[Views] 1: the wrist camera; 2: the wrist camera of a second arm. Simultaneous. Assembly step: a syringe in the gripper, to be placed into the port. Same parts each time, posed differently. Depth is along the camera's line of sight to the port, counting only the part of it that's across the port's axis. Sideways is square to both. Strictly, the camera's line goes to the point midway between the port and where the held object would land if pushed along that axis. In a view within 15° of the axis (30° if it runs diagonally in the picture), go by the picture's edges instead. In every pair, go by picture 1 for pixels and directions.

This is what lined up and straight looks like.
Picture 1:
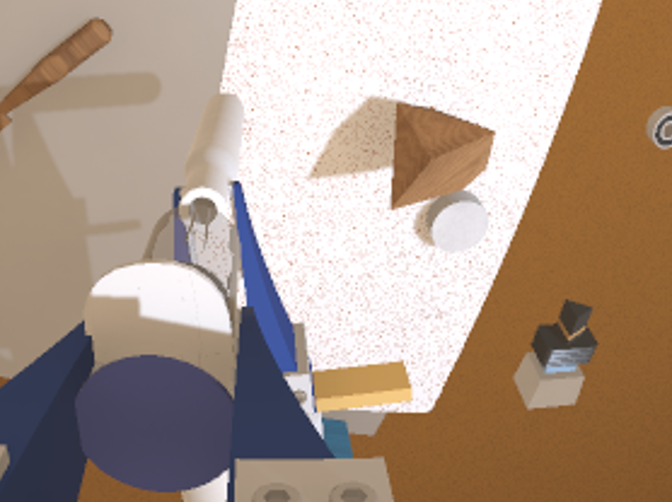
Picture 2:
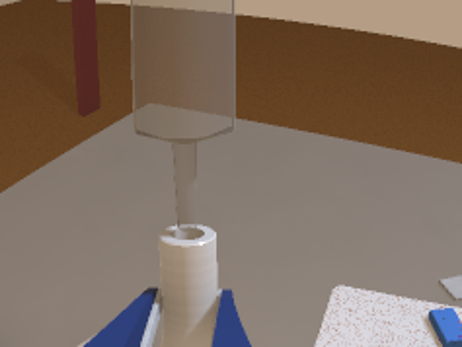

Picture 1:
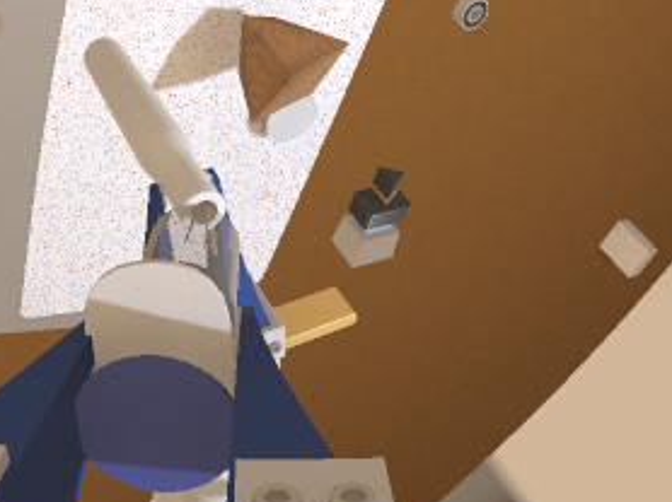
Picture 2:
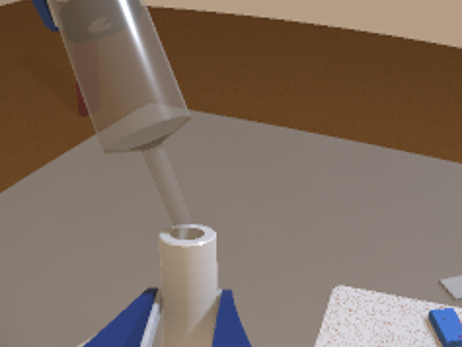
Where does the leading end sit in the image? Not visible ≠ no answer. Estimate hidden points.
[202, 212]
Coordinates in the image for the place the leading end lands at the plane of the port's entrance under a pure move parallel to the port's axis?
[200, 210]
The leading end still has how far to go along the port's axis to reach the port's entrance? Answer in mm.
1.2 mm

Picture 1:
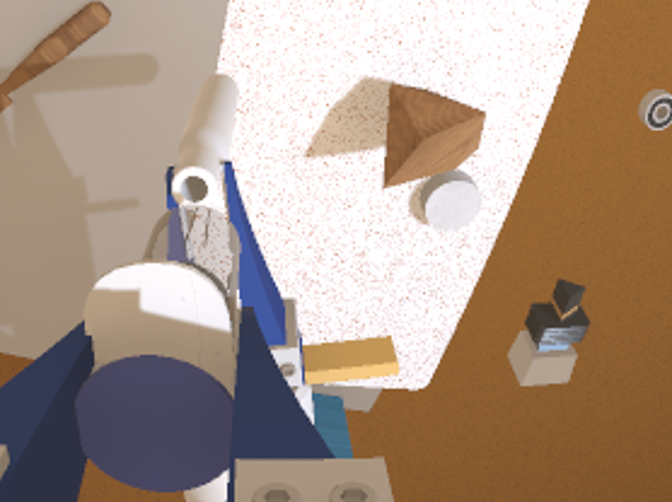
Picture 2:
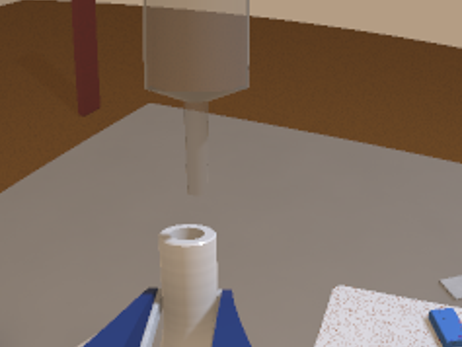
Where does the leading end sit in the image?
[202, 212]
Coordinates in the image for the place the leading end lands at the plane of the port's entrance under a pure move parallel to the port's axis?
[205, 198]
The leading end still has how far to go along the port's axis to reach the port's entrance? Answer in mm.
11.1 mm

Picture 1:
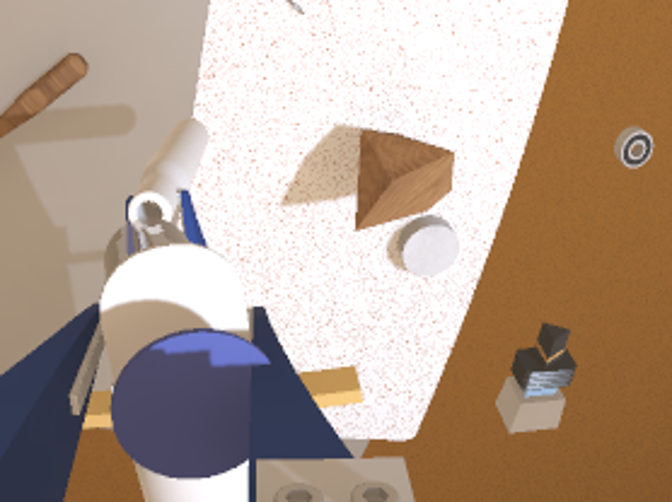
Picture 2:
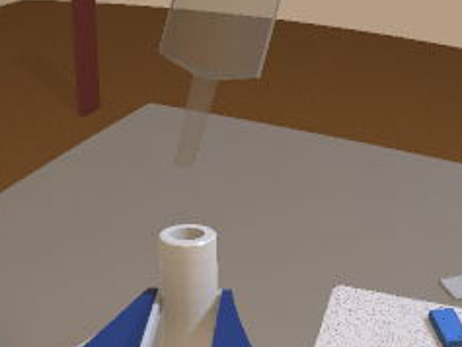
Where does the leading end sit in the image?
[140, 234]
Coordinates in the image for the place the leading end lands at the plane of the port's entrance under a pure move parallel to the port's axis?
[149, 216]
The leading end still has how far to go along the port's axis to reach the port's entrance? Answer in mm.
17.0 mm

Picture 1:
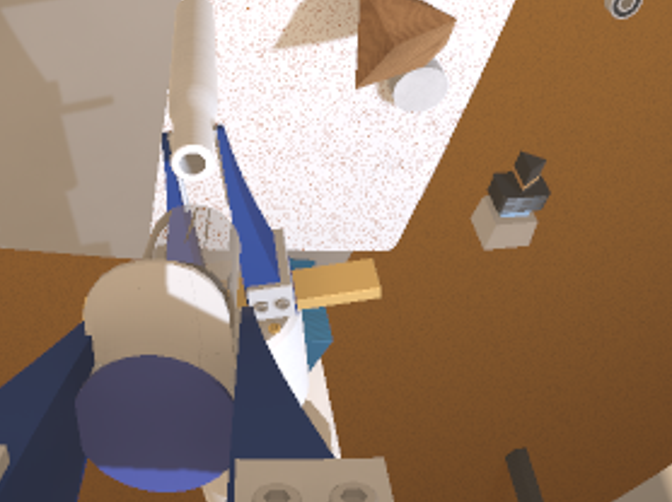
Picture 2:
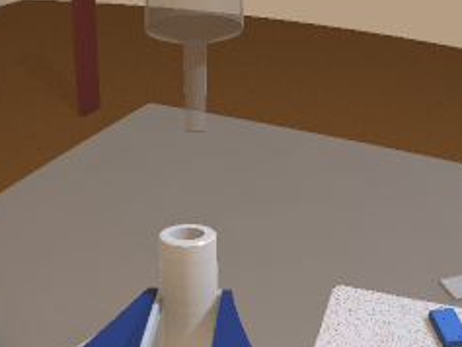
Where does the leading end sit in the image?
[202, 212]
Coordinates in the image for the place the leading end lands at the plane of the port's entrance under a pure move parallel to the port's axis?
[201, 164]
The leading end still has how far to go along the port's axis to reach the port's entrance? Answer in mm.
24.8 mm
